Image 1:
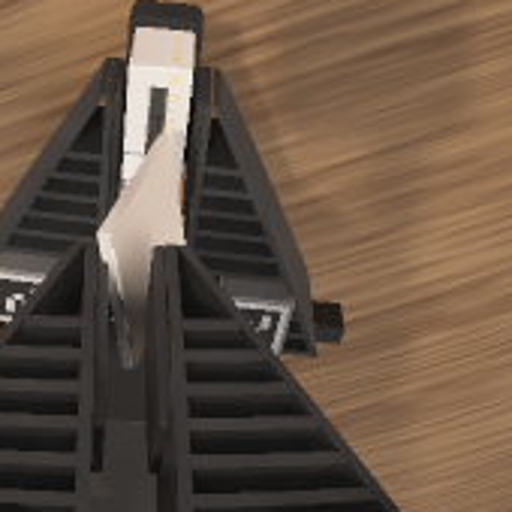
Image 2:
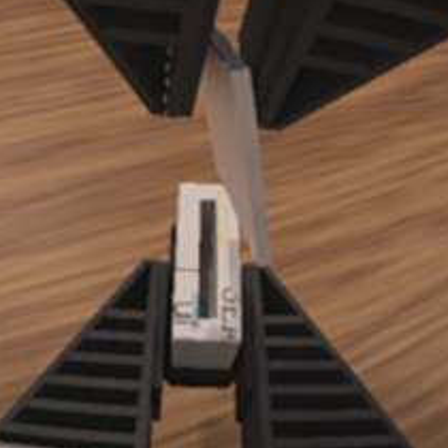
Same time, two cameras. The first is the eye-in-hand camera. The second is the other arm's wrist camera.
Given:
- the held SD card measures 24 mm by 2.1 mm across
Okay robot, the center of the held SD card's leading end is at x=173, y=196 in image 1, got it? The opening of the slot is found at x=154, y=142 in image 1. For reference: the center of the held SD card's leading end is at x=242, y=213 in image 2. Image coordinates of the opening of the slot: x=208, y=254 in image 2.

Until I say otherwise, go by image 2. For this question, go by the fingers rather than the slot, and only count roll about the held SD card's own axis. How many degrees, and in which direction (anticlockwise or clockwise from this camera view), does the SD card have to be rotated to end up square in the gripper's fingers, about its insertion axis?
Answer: 12°, clockwise

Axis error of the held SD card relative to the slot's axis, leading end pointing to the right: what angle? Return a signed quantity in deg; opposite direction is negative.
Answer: 14

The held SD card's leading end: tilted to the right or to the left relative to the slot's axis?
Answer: right

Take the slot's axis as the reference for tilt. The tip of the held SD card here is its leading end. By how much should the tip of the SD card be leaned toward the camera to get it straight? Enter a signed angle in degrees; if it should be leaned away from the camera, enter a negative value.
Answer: -9°

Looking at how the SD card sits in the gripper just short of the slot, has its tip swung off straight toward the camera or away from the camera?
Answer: Its tip has swung 9° toward the camera.

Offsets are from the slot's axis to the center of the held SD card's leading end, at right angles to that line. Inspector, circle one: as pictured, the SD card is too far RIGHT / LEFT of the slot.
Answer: Right

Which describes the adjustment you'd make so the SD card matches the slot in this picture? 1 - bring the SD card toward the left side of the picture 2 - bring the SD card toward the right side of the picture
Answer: 1

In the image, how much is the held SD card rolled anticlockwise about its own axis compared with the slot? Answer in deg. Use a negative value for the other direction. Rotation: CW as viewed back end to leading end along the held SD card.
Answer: 14

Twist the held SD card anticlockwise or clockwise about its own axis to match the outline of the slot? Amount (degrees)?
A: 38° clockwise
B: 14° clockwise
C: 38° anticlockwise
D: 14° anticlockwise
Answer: B
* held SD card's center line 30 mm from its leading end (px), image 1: x=121, y=297
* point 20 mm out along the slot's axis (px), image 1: x=144, y=215
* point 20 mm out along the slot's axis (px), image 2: x=216, y=186
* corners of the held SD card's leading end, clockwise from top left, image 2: x=217, y=171, x=228, y=168, x=271, y=264, x=258, y=268
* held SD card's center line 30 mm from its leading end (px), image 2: x=214, y=44
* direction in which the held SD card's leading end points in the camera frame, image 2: [0.22, 0.72, 0.66]
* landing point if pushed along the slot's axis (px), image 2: x=233, y=258
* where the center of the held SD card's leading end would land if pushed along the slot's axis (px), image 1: x=178, y=147

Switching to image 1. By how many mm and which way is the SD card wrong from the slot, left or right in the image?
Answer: 5 mm right
